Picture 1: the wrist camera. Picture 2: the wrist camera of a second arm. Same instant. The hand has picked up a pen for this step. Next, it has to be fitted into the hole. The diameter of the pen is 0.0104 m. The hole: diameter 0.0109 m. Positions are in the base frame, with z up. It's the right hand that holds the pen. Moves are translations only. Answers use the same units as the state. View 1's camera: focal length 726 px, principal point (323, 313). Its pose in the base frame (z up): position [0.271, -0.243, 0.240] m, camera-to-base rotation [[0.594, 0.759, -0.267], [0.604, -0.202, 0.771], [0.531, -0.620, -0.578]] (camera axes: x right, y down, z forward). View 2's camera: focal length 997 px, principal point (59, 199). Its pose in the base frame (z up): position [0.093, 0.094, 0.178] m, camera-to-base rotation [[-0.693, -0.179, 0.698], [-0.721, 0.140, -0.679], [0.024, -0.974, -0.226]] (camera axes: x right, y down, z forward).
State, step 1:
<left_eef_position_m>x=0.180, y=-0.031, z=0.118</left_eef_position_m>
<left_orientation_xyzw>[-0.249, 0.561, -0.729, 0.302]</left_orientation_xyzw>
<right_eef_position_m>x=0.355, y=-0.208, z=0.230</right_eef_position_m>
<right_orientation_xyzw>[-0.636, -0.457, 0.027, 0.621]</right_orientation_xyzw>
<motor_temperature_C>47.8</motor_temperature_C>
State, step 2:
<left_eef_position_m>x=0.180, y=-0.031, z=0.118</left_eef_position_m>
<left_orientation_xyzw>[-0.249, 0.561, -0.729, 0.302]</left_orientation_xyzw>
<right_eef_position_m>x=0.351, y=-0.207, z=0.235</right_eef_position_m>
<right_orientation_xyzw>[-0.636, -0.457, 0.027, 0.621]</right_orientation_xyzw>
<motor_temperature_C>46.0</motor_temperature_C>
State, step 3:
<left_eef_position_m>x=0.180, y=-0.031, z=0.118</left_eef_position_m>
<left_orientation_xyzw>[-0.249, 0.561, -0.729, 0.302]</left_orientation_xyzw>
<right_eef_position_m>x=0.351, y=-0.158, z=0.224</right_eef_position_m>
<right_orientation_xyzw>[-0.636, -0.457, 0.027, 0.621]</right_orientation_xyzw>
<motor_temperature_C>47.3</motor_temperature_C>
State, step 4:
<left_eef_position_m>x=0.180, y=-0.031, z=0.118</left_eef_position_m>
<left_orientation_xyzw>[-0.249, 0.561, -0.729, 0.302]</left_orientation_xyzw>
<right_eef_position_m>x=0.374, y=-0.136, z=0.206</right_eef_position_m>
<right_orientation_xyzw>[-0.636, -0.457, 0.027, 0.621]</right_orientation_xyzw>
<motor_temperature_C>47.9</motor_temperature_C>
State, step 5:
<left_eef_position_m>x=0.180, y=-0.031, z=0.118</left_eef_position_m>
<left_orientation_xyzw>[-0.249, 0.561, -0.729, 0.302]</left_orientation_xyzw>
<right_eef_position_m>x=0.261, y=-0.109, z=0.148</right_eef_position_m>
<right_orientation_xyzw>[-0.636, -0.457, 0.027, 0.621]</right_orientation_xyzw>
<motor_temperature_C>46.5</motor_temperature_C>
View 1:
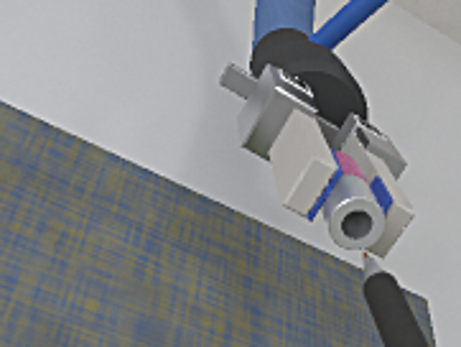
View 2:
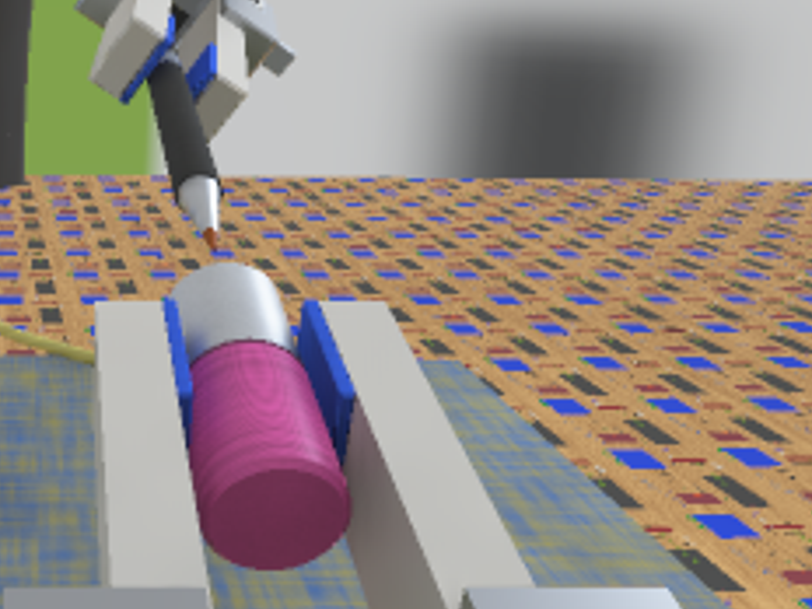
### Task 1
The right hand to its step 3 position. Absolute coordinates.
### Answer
x=0.351, y=-0.158, z=0.224
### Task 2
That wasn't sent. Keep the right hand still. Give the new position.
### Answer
x=0.261, y=-0.109, z=0.148
